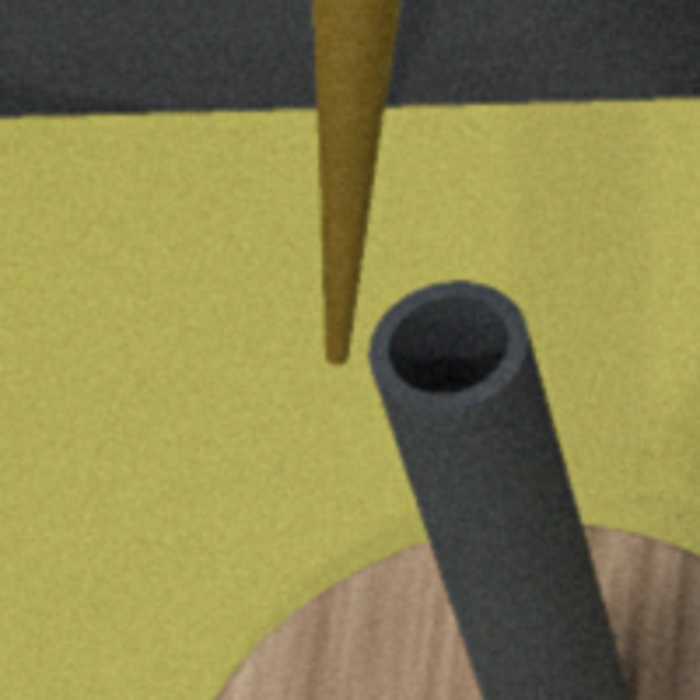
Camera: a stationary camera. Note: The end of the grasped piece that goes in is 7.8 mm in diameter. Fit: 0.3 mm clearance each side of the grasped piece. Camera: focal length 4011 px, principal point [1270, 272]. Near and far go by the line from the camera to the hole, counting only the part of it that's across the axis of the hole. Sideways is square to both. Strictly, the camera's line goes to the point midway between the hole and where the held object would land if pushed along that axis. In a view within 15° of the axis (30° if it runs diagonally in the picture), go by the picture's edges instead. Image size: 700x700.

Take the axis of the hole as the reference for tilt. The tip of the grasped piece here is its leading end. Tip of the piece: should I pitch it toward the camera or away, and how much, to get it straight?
Away, 10°
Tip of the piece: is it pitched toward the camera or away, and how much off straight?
Toward, 10°
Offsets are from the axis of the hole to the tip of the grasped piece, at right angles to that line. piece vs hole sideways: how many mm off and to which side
7.4 mm, left
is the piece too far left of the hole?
yes
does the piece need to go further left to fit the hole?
no
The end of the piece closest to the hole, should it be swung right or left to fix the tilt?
It should be swung right.
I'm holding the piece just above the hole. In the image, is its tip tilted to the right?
No
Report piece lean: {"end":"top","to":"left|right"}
{"end":"top","to":"right"}
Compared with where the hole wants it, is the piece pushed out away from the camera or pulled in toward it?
Pulled in
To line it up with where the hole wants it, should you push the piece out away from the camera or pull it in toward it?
Push out
